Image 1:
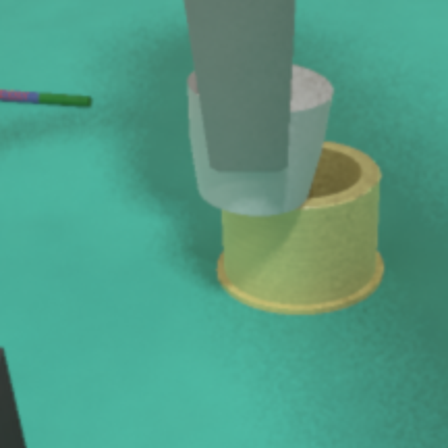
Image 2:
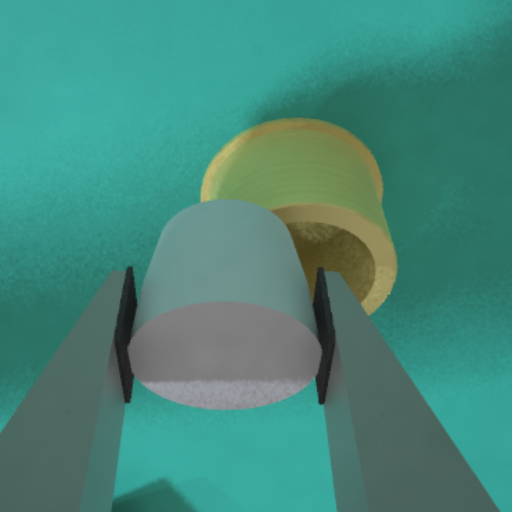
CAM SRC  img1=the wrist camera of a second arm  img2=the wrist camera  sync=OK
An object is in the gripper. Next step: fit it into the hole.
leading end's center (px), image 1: x=253, y=189
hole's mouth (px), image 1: x=299, y=171
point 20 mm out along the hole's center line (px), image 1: x=299, y=96
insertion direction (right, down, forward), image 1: [0.02, 0.85, 0.53]
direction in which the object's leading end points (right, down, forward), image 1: [-0.07, 0.84, 0.54]
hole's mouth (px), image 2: x=300, y=278
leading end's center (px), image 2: x=225, y=248
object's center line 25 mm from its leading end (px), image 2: x=224, y=353
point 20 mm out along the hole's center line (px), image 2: x=310, y=352
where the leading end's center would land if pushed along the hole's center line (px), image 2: x=225, y=239
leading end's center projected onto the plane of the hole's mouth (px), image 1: x=253, y=199
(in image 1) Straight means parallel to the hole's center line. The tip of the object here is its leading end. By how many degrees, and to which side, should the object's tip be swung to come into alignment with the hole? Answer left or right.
5 degrees, right
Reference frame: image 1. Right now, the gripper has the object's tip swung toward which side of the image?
Left
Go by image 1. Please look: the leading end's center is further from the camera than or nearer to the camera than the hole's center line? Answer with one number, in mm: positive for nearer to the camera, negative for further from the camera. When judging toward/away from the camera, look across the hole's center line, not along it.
15.9
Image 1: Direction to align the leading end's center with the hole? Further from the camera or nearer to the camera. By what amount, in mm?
further, 15.9 mm
